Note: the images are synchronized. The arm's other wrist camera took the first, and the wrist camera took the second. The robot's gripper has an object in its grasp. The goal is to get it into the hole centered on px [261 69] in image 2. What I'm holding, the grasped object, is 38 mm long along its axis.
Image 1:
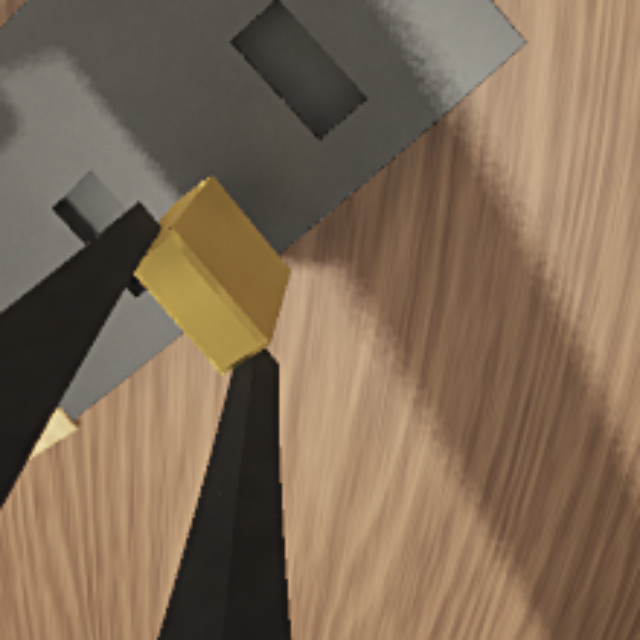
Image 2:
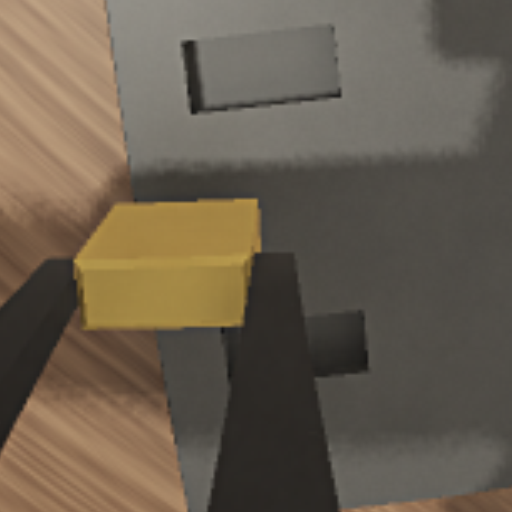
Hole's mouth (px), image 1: (113, 236)
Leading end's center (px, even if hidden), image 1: (232, 236)
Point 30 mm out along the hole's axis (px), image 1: (74, 280)
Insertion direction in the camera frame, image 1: [0.08, -0.18, 0.98]
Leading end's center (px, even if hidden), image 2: (188, 229)
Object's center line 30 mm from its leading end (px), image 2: (169, 279)
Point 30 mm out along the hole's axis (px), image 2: (254, 93)
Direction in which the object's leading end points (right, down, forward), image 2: [0.02, -0.10, 0.99]
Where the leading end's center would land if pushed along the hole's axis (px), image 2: (196, 208)
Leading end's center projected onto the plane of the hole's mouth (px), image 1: (240, 217)

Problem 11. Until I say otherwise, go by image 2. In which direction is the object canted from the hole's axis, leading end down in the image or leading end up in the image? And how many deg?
Down, 2°

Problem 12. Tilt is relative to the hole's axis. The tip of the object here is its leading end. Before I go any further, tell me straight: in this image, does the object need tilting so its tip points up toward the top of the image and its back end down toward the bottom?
Yes

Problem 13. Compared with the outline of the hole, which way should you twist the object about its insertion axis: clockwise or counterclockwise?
Twist it counterclockwise.

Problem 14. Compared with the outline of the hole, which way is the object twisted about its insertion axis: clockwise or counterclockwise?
It's twisted clockwise.

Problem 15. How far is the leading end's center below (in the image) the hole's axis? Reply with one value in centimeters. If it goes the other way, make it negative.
2.9

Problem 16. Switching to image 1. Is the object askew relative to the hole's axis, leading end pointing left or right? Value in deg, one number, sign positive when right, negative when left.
2

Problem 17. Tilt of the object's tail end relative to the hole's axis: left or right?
Left
